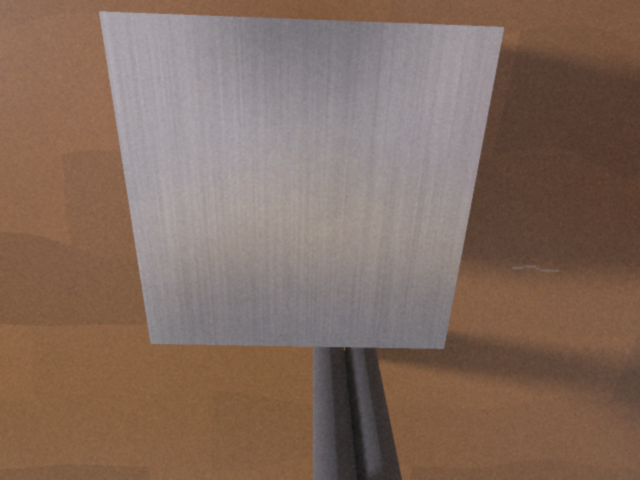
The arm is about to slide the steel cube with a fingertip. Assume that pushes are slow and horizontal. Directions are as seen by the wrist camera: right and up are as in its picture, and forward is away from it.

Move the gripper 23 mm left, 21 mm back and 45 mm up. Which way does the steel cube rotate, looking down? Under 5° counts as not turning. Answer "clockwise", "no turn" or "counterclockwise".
clockwise
